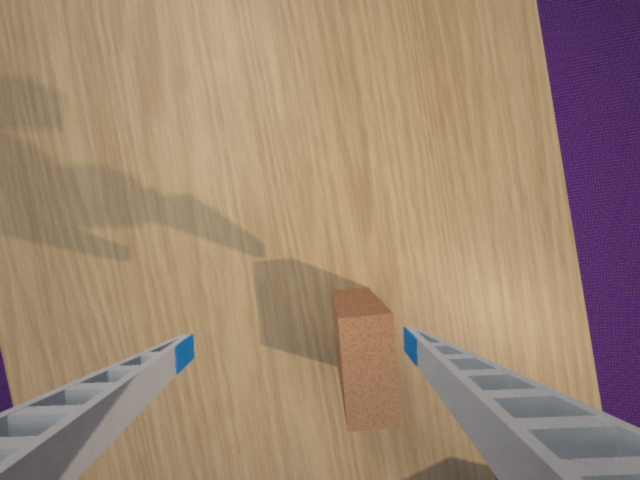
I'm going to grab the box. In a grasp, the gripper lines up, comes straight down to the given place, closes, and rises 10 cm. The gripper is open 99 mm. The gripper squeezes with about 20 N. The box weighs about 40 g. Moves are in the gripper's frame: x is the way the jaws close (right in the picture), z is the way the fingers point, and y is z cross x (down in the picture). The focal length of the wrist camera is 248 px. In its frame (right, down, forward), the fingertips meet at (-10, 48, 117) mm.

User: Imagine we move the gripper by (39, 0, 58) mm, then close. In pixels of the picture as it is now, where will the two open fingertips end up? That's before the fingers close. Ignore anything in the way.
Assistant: (290, 307) and (430, 302)

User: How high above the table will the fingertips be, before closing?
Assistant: 41 mm

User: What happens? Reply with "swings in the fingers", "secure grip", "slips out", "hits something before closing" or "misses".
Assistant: secure grip
